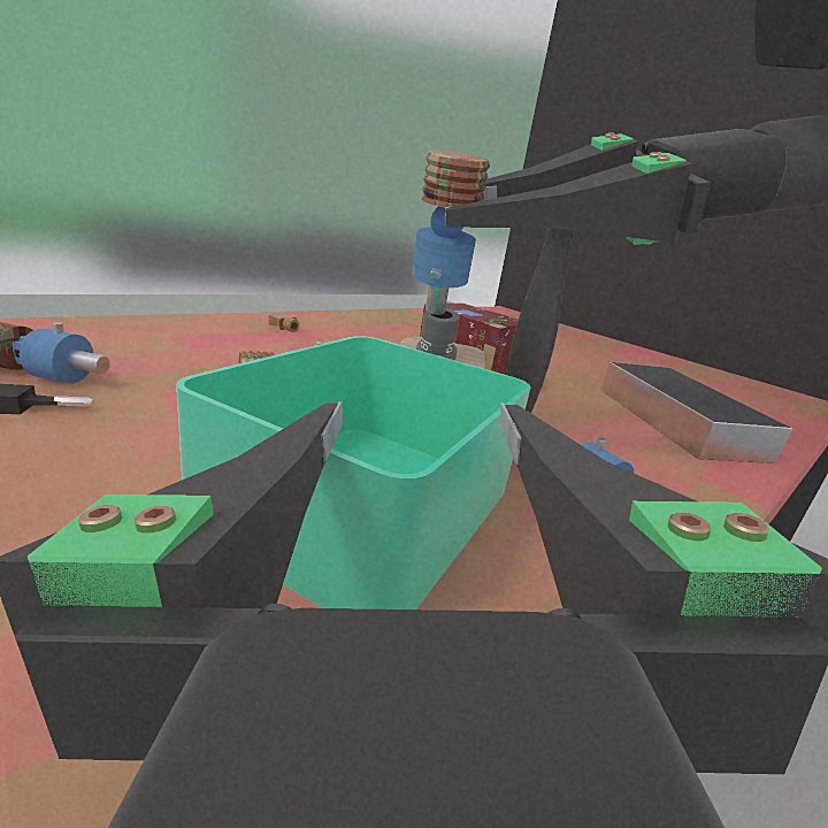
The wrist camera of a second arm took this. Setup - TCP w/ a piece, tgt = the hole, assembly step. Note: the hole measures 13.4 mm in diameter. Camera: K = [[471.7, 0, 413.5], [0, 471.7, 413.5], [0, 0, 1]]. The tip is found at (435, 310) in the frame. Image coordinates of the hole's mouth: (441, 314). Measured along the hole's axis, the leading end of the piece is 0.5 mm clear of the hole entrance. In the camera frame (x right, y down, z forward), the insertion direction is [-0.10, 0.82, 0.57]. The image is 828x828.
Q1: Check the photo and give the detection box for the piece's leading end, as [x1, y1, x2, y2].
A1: [425, 306, 444, 314]
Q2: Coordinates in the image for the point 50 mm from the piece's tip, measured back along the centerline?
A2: (448, 225)
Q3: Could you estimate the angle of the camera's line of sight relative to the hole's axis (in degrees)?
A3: 68°
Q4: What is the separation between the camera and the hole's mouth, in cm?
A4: 29.0 cm
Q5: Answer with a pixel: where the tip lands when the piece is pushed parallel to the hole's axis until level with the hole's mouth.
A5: (435, 311)
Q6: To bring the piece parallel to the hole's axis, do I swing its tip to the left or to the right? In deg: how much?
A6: right, 1°
